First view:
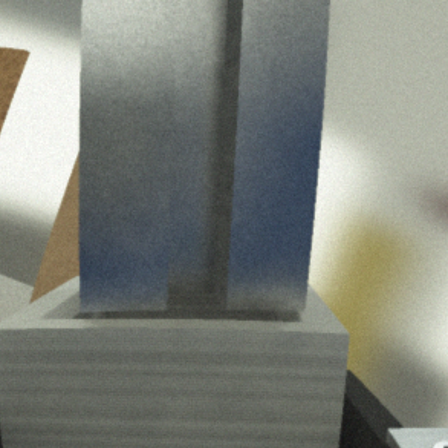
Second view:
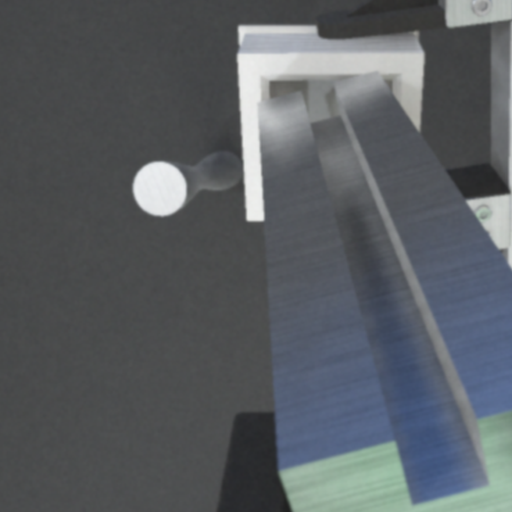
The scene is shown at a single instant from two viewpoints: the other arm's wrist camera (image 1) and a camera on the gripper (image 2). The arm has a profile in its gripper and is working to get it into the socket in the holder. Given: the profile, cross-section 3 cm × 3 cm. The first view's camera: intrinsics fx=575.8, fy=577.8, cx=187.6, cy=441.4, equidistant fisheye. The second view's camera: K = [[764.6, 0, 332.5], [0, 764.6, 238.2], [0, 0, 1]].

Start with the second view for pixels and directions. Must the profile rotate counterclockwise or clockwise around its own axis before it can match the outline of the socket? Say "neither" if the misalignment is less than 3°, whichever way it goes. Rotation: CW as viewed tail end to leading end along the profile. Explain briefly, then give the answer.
Across its leading end, its midline runs from [273, 159] to [389, 128]
Matched to the socket, that would run from [271, 146] to [391, 141]
So it's rolled about 13° counterclockwise
Answer: Clockwise
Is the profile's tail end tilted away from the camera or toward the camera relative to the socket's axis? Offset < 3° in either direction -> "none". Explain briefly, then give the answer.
Leading end at [331, 143]
50 mm back along its center line: [358, 227]
If it were straight, that would be at [338, 238]
The difference has a component of 9.3 px toward the camera
At about 4.63 px/mm, that's 9.3 / 4.63 = 2.0 mm
Its tail end leans asin(2.0 / 50) = 2° that way, so its leading end points away from the camera
Answer: none
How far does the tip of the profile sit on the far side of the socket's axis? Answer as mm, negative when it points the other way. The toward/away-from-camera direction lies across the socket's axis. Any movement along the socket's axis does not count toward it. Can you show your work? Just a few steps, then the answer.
The second view: leading end at [331, 143], socket at [331, 141]
The first view: leading end at [179, 282], socket at [179, 295]
Let g be the gap along the axis, d the offset away from the second view's camera, and s the offset to the right in the second view
s ≈ 0.0 mm
In the second view it looks 0.6 mm out along the axis: 0.36 g + 0.93 d = 0.6
In the first view it looks 1.9 mm out along the axis: 0.98 g - 0.18 s = 1.9
Solving: g = 1.9 mm, d = -0.1 mm
Answer: -0.1
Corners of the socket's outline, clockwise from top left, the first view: [56, 316], [103, 280], [270, 282], [286, 318]
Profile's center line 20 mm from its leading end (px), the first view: [184, 152]
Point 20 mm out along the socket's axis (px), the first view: [178, 166]
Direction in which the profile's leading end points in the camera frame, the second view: [-0.11, -0.43, 0.90]
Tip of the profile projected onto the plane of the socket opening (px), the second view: [331, 141]
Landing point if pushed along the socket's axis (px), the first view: [179, 295]
